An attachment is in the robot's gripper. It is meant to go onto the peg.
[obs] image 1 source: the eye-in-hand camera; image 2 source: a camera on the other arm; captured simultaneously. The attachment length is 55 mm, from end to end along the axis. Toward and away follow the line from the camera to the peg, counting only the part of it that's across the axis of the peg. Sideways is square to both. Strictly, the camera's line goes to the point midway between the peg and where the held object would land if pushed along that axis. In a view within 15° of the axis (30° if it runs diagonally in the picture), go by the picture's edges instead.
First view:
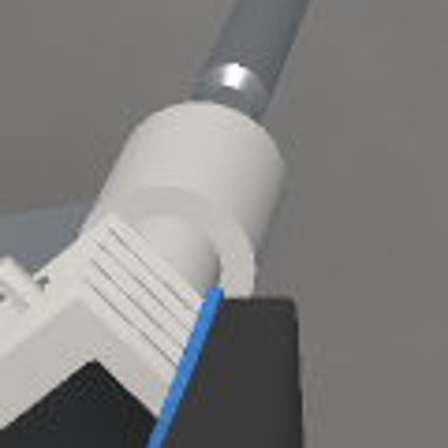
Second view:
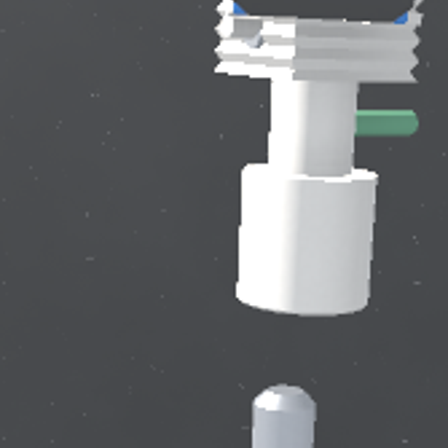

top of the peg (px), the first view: (227, 106)
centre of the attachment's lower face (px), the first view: (203, 175)
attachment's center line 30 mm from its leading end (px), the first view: (112, 388)
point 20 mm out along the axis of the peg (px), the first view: (176, 222)
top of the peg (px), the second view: (285, 390)
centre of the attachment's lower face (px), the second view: (302, 301)
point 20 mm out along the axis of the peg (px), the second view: (295, 212)
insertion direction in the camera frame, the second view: [-0.05, 0.97, 0.25]
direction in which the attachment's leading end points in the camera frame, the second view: [-0.05, 0.97, 0.25]
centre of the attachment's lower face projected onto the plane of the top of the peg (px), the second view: (297, 391)
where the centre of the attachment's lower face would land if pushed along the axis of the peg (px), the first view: (228, 118)
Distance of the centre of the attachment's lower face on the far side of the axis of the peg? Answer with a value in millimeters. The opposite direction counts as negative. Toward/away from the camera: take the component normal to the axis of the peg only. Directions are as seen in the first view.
1.2
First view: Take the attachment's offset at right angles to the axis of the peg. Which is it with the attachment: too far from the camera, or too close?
Too far from the camera, 1.2 mm.
